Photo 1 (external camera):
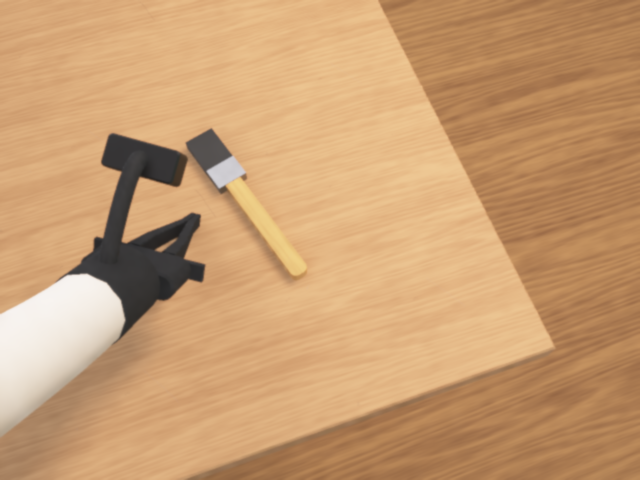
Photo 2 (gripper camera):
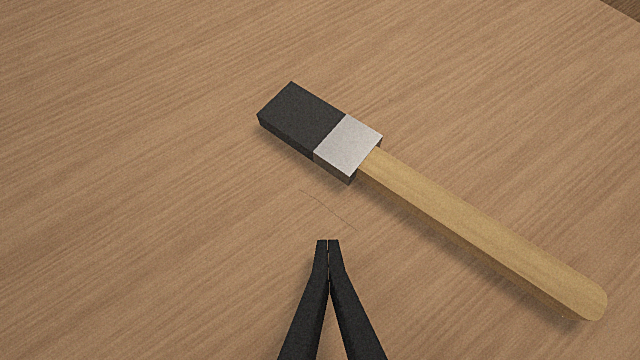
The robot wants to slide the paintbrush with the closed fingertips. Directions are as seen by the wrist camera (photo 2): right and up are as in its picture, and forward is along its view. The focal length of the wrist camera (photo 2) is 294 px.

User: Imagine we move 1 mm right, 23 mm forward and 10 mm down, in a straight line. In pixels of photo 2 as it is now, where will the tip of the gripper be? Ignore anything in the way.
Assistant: (328, 259)

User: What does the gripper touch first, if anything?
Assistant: The table

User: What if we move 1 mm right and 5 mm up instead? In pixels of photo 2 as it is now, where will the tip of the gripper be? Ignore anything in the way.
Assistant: (329, 241)

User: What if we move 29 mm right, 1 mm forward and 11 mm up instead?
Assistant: (383, 229)
